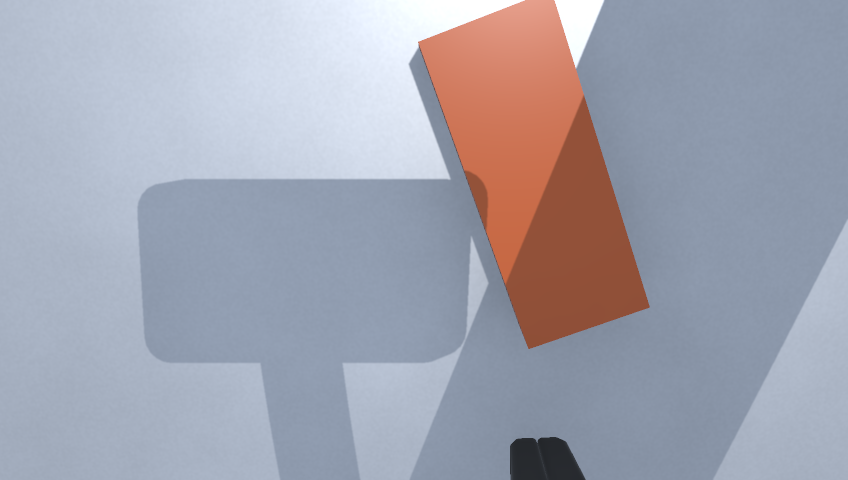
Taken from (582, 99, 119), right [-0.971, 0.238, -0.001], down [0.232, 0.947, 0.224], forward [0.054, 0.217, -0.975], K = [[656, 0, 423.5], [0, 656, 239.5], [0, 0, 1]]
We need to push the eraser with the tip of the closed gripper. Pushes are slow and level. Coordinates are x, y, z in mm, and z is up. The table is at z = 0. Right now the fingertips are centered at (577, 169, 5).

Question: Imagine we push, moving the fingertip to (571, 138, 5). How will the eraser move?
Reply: It slides along with almost no turn.

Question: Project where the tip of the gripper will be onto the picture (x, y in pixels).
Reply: (533, 293)
